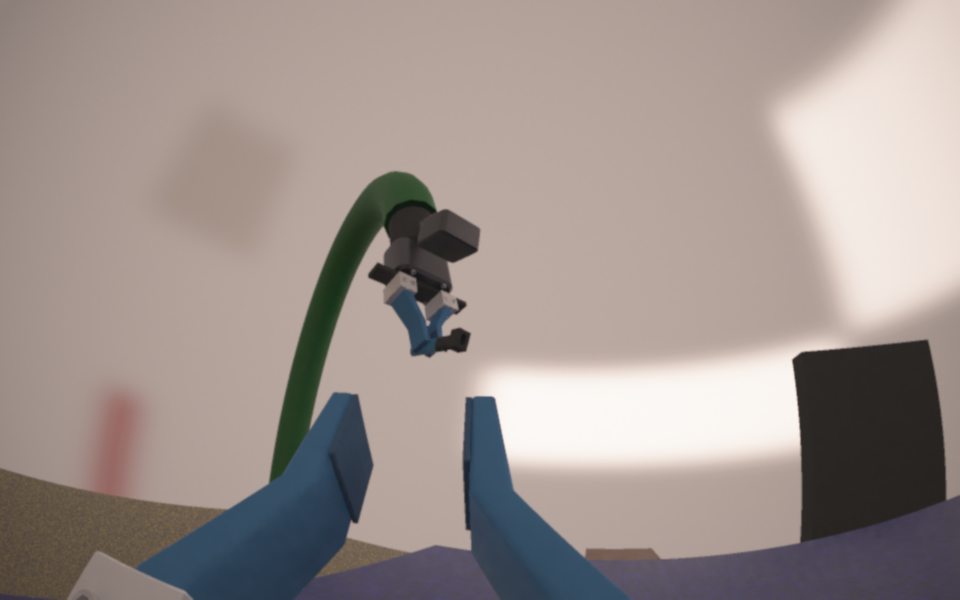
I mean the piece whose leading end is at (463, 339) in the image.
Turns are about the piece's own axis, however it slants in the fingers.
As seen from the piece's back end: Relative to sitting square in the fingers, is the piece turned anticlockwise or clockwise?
anticlockwise

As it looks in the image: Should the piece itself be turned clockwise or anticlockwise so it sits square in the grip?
anticlockwise
